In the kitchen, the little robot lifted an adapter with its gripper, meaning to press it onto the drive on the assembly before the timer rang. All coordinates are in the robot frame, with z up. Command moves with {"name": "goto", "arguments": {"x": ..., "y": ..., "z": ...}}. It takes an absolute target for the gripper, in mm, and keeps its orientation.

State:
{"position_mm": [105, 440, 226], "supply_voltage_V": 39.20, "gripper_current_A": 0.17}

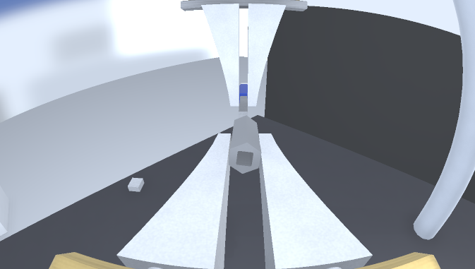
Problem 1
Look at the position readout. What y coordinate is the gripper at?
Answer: 440 mm

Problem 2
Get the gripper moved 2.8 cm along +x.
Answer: {"name": "goto", "arguments": {"x": 133, "y": 440, "z": 226}}
